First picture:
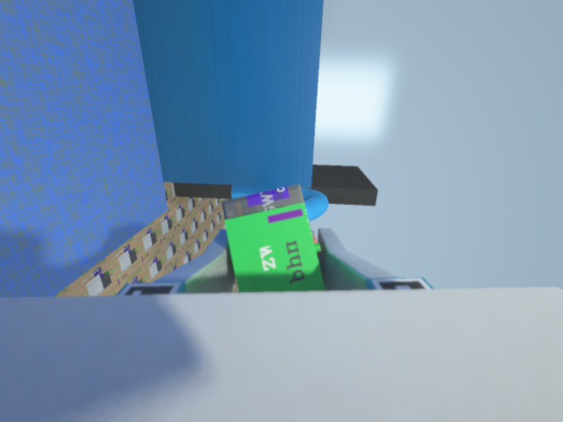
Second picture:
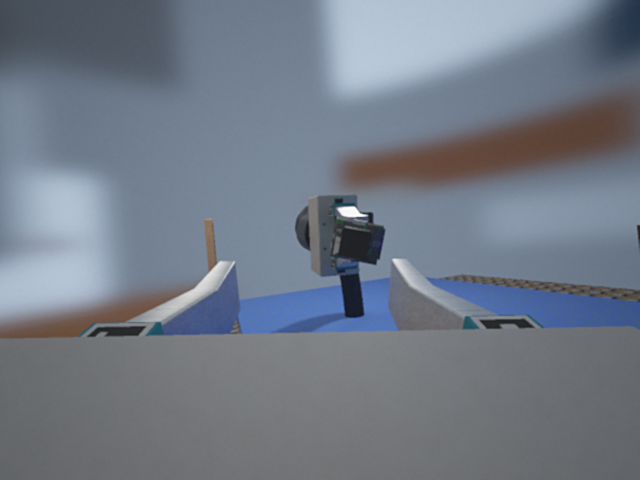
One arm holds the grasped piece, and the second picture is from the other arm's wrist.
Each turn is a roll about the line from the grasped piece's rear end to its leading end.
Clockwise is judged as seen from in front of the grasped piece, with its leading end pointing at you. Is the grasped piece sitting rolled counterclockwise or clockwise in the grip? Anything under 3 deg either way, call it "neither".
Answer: Clockwise
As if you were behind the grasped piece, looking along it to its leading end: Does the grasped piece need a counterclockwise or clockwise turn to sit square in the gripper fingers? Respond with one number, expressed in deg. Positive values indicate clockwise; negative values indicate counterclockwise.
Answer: 12
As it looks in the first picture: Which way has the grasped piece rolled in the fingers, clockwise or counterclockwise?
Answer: Counterclockwise
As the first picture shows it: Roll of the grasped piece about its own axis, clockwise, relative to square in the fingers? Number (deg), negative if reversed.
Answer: -12
